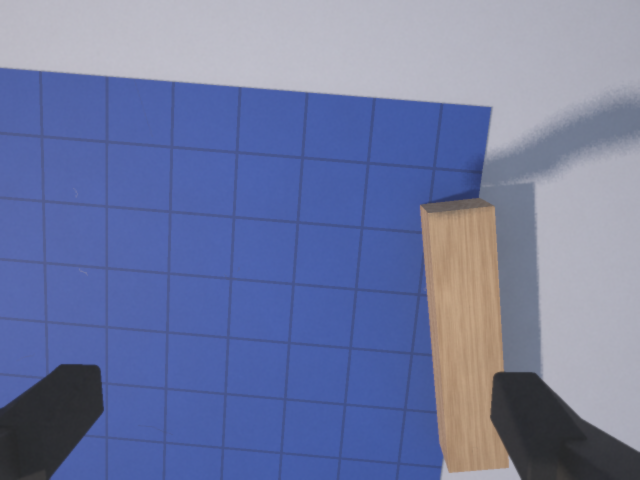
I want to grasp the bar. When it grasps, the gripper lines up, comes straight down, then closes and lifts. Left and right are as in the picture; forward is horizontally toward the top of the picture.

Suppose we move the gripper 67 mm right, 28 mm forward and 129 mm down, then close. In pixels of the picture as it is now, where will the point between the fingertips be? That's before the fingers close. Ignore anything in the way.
(462, 206)

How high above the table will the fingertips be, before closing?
15 mm

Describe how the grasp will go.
It's held firmly, and lifts cleanly.
